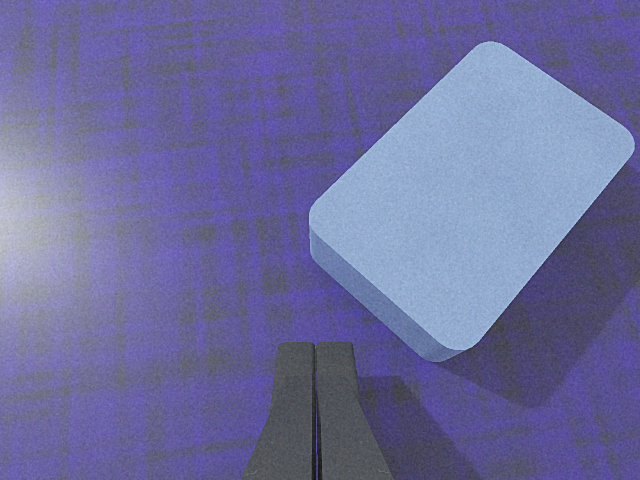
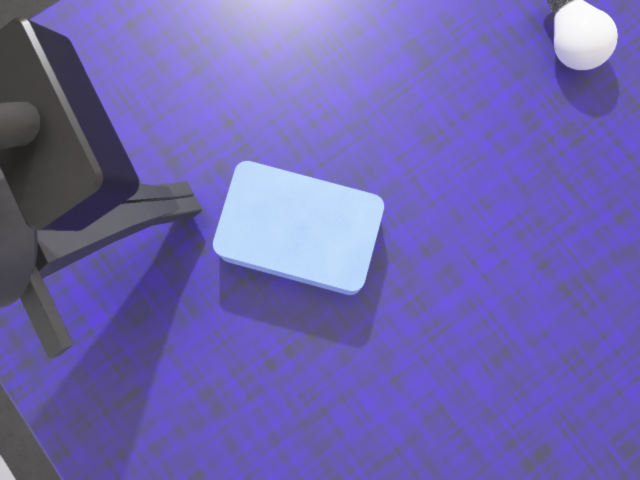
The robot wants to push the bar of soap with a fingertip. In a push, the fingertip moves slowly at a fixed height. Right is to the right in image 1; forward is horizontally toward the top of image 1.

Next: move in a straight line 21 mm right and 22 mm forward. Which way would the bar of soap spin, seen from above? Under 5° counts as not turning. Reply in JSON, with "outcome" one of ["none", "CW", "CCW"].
{"outcome": "none"}
